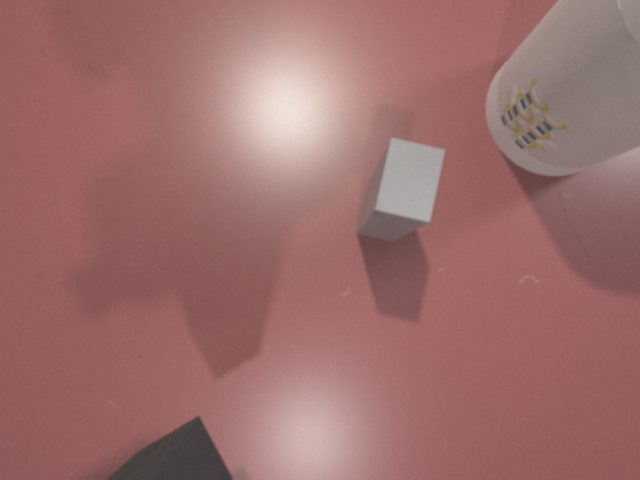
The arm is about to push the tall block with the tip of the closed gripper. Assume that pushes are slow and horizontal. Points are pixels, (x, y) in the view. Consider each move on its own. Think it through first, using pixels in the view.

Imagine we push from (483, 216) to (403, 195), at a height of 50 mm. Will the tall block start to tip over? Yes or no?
Center of mass: (392, 199)
The push is 50 mm up, and the edge of the base is 9 mm past the center of mass.
Tipping takes table friction over about 0.2, and most tables have more.
Answer: Yes

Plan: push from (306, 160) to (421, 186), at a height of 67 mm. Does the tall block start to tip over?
Center of mass: (392, 199)
The push is 67 mm up, and the edge of the base is 9 mm past the center of mass.
Tipping takes table friction over about 0.1, and most tables have more.
Answer: Yes
